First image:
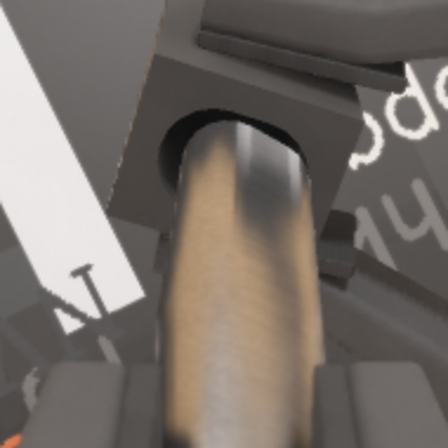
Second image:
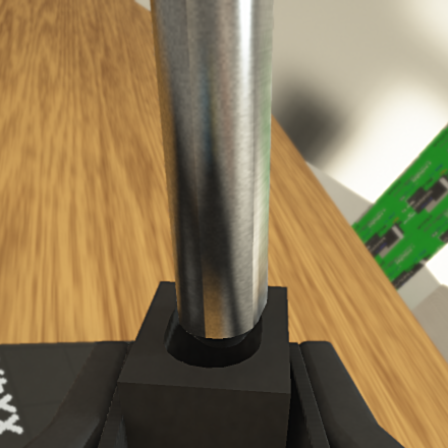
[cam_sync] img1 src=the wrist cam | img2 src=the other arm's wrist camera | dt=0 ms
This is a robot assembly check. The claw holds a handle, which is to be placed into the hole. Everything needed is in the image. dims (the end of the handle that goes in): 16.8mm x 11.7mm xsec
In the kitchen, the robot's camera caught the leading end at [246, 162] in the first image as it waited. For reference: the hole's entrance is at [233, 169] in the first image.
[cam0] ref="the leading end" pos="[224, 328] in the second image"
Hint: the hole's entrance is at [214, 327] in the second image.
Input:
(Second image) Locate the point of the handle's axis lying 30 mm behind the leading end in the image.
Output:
[218, 123]

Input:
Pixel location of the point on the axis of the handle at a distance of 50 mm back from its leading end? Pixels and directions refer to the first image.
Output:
[239, 374]

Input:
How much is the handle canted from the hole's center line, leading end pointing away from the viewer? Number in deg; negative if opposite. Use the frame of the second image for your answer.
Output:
0

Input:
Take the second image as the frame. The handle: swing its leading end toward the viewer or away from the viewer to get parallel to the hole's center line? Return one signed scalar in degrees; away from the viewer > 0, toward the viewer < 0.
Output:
0

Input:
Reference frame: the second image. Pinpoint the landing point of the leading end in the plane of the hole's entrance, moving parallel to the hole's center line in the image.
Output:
[224, 332]

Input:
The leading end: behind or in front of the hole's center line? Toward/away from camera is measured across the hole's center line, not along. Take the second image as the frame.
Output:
In front

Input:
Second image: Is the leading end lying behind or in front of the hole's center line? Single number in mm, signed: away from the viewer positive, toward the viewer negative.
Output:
-1.4

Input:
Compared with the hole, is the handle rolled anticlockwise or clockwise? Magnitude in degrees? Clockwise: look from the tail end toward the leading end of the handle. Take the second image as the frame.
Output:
Clockwise, 12°

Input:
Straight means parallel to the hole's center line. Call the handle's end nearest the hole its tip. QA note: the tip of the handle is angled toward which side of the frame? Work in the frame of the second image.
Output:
Right

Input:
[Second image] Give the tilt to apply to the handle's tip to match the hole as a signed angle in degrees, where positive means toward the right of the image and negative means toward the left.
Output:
-2°

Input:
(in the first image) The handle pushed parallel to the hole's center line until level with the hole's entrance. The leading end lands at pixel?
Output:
[246, 159]

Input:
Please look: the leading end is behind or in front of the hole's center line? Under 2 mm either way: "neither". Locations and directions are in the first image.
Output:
neither
